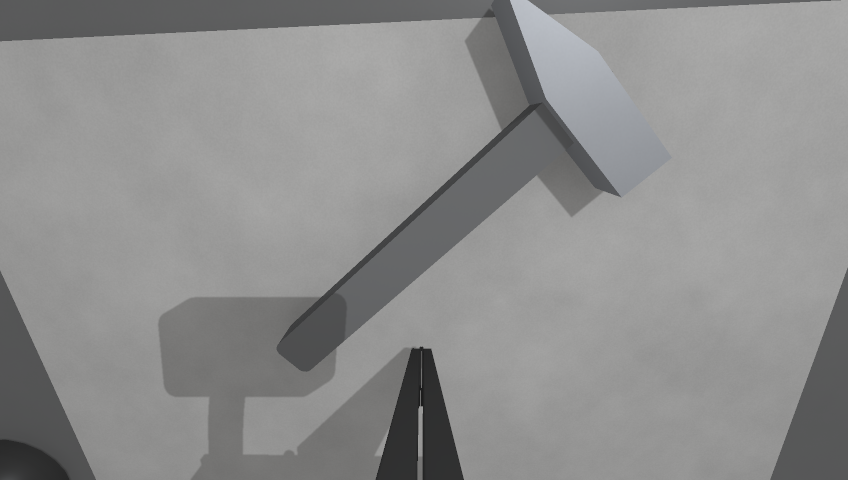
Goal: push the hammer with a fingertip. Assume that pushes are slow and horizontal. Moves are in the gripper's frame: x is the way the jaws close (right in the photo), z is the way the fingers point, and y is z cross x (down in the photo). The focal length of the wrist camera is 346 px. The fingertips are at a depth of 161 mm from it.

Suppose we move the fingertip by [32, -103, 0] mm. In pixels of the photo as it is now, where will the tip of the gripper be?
[510, 123]

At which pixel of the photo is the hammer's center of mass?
[560, 125]

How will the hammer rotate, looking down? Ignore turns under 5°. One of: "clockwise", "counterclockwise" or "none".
clockwise
